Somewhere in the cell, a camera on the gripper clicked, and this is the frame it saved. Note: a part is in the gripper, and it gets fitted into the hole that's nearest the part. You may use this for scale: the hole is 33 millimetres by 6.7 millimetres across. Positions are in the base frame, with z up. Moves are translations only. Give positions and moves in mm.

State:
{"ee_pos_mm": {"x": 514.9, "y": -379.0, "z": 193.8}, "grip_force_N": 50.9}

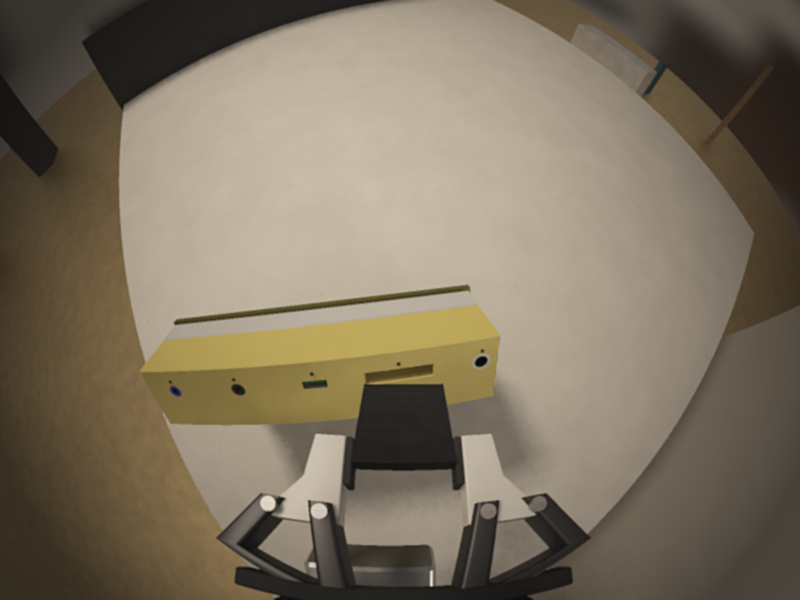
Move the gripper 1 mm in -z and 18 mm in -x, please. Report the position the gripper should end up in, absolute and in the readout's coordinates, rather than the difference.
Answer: {"x": 496.9, "y": -379.0, "z": 192.8}
